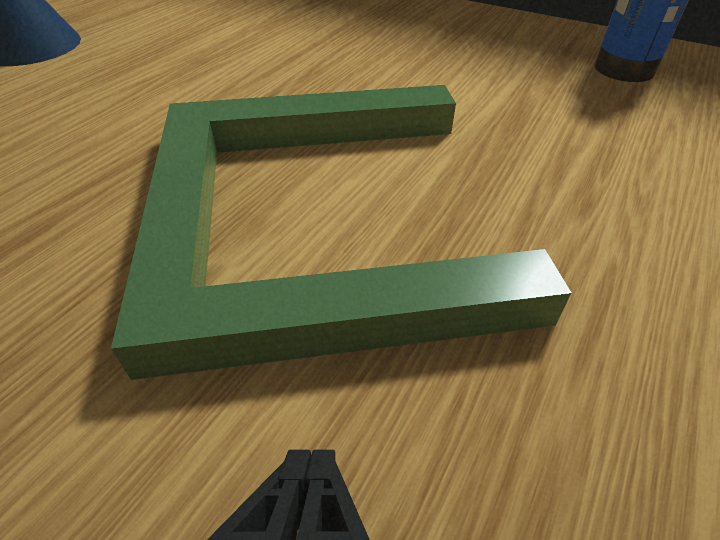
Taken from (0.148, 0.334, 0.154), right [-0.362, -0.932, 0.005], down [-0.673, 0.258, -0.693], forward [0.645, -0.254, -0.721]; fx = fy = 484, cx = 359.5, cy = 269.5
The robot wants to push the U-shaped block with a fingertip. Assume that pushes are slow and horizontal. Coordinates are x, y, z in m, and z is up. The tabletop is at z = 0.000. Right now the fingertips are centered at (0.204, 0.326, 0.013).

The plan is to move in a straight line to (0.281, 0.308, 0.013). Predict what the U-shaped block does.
It slides along with almost no turn.
